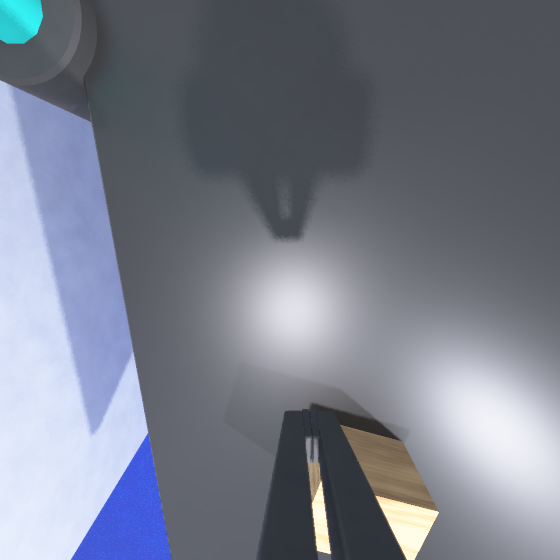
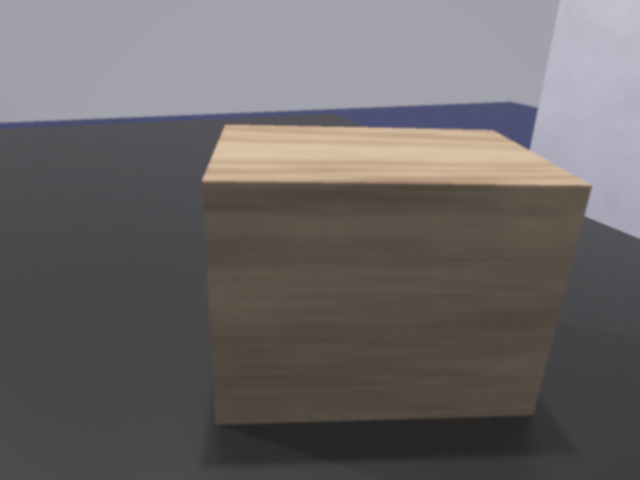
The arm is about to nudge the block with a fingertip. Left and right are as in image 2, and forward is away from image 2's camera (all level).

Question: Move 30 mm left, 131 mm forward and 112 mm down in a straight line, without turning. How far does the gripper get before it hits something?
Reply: All the way
